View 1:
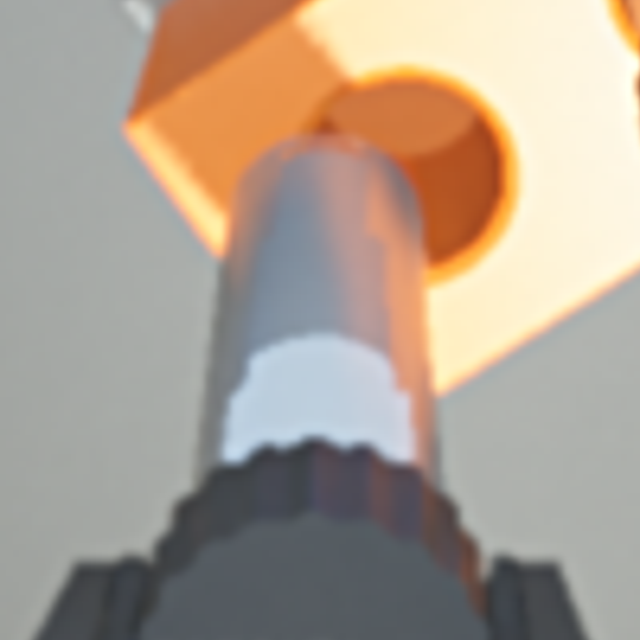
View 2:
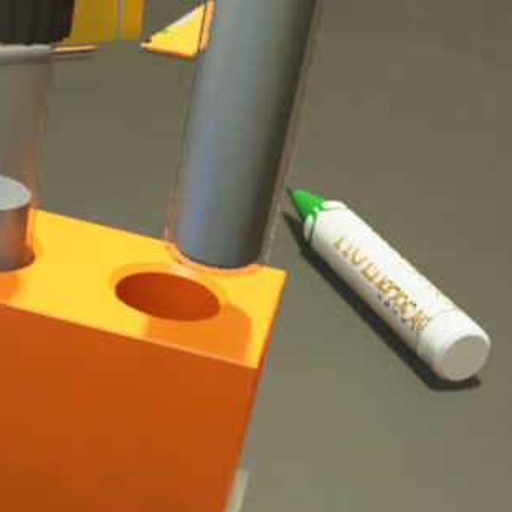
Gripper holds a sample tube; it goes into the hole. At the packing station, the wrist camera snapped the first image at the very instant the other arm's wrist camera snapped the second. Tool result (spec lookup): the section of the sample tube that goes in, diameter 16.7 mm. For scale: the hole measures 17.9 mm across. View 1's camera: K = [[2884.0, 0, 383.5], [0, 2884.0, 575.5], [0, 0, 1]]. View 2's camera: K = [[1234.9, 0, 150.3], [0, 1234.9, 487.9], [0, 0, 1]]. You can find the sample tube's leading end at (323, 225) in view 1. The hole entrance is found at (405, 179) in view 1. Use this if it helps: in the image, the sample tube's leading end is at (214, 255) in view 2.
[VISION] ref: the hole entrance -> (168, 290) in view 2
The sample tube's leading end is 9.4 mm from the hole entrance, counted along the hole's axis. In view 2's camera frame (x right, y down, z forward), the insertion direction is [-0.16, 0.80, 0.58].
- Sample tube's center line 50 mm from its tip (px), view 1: (319, 440)
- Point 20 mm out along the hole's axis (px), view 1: (407, 249)
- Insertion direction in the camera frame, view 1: [0.00, -0.41, 0.91]
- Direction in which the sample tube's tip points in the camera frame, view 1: [-0.01, -0.41, 0.91]
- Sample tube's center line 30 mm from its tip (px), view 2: (251, 67)
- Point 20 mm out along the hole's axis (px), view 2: (190, 177)
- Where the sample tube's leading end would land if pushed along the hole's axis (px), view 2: (203, 307)
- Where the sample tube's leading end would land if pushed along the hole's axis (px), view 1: (325, 193)
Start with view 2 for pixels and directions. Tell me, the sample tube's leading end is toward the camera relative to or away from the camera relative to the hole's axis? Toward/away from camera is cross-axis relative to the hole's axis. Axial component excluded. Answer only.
Toward
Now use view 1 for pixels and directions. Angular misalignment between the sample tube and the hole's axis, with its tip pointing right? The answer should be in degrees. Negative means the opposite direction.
-1
